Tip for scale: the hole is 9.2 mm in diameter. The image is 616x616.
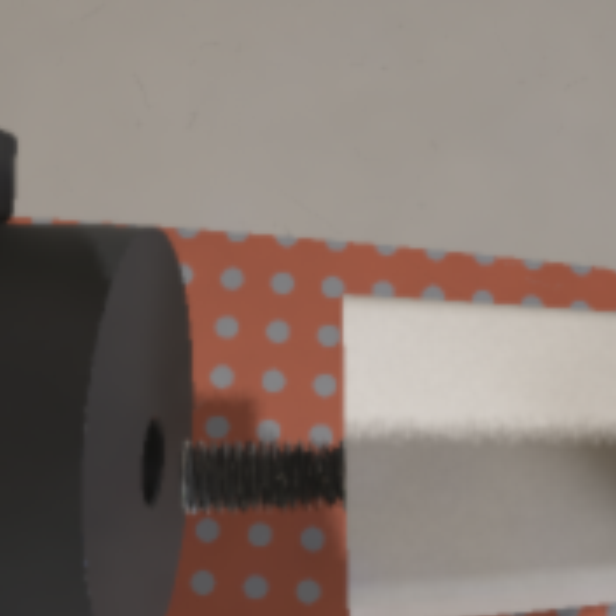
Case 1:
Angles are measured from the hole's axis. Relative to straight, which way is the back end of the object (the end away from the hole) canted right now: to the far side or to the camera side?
Far side
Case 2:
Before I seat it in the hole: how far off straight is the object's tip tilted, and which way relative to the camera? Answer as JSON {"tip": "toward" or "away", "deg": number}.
{"tip": "toward", "deg": 3}
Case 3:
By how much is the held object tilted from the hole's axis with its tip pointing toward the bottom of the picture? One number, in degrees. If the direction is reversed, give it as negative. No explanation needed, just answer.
5
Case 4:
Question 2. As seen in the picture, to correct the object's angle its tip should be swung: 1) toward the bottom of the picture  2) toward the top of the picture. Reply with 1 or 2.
2
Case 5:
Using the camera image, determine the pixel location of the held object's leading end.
(185, 477)
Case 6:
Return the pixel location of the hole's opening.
(153, 462)
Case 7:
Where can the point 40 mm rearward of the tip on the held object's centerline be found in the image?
(571, 469)
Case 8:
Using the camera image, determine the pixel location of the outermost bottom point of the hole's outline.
(150, 506)
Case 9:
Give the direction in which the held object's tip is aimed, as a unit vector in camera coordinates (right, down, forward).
[-1.00, 0.02, 0.01]
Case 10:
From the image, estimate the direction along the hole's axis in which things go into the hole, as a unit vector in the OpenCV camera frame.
[-1.00, -0.06, 0.07]
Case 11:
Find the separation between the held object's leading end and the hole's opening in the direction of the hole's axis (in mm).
3.6 mm
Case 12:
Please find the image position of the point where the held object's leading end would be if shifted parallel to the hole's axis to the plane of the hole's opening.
(151, 475)
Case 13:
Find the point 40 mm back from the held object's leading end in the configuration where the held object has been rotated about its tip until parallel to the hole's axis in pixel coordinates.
(574, 500)
